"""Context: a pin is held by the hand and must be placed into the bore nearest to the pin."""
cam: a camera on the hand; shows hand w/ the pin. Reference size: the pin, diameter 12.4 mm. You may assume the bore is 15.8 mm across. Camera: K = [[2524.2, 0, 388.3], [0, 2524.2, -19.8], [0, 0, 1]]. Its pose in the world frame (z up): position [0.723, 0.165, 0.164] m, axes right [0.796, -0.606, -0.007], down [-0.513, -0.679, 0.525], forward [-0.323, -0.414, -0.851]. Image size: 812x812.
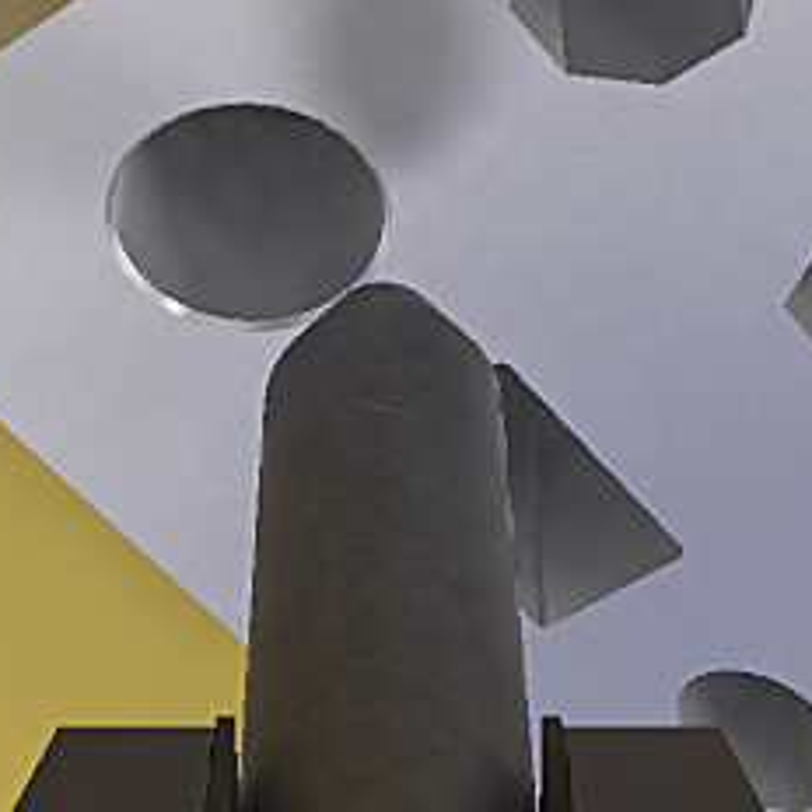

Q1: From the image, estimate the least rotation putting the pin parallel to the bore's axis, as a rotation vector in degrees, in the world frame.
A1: [5, -5, 0]
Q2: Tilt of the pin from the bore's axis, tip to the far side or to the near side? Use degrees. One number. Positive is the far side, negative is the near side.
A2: 8
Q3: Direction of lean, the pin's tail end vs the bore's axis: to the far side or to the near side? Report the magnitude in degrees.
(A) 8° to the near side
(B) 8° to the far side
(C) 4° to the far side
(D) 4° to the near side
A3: A
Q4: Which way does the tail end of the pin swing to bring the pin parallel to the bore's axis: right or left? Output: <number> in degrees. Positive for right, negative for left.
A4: 0
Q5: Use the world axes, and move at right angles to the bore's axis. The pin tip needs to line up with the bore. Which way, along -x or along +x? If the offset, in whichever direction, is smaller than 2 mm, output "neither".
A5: -x
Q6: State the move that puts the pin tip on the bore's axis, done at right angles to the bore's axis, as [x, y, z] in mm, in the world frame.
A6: [-6.1, 4.9, 0.0]
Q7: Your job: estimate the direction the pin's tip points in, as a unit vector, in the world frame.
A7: [-0.09, -0.10, -0.99]
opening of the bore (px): [248, 220]
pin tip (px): [382, 330]
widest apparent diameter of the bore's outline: 271 px
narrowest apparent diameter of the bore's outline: 216 px
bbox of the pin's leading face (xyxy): [325, 282, 439, 378]
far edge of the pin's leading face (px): [379, 378]
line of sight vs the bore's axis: 37°
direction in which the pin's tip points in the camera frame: [-0.01, -0.41, 0.91]
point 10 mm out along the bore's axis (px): [238, 331]
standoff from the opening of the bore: 10 mm
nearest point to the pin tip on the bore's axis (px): [239, 327]
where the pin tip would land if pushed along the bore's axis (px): [383, 223]
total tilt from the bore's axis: 8°
